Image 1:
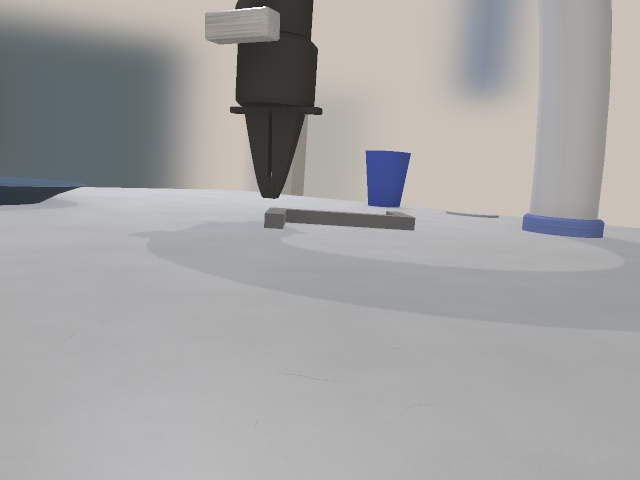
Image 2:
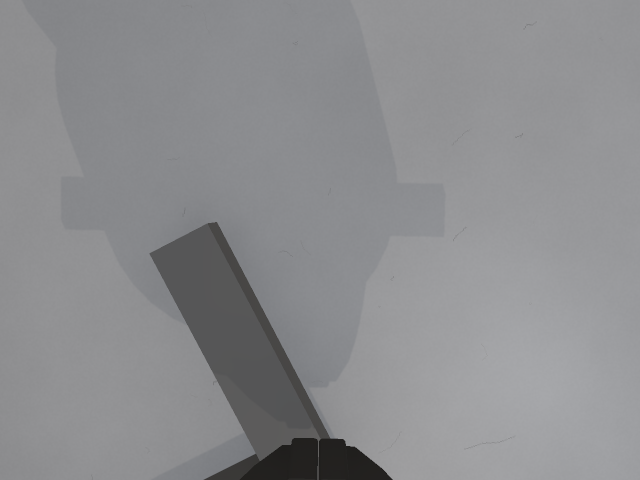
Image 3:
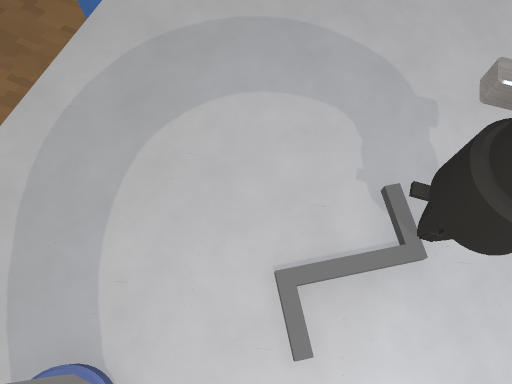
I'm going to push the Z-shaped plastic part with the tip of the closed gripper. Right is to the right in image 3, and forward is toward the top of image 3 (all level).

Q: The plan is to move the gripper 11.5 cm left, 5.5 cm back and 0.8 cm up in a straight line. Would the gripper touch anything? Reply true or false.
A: false
